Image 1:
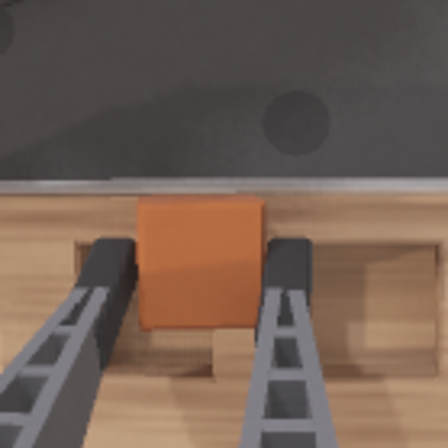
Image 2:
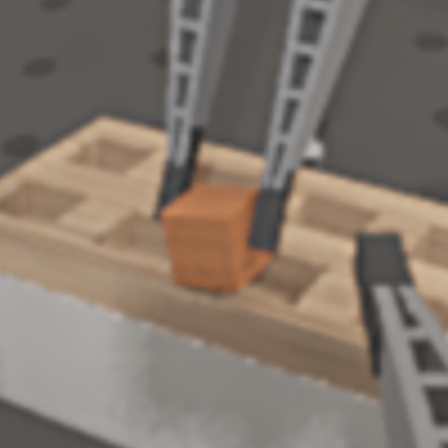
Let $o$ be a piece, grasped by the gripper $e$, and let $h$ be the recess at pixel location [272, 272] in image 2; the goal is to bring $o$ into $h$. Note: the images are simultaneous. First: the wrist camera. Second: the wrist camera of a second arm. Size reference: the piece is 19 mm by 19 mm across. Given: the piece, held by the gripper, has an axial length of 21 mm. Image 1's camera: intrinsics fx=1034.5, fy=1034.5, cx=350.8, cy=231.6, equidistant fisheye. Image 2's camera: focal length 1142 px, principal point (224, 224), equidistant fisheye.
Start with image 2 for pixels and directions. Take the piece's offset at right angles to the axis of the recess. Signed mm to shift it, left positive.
-13 mm
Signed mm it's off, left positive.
13 mm
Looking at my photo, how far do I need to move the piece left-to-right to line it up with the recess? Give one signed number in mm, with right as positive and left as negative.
+13 mm
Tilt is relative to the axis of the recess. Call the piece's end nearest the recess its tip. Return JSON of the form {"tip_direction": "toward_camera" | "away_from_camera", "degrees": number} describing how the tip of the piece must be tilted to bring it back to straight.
{"tip_direction": "away_from_camera", "degrees": 5}
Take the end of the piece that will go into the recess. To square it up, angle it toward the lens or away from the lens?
Away from the lens
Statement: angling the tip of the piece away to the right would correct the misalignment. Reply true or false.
false
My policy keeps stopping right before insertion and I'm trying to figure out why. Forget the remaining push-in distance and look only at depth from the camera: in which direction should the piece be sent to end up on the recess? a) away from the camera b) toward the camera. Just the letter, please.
a
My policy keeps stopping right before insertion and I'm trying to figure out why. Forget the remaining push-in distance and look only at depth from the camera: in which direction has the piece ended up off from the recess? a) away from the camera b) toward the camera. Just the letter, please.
b
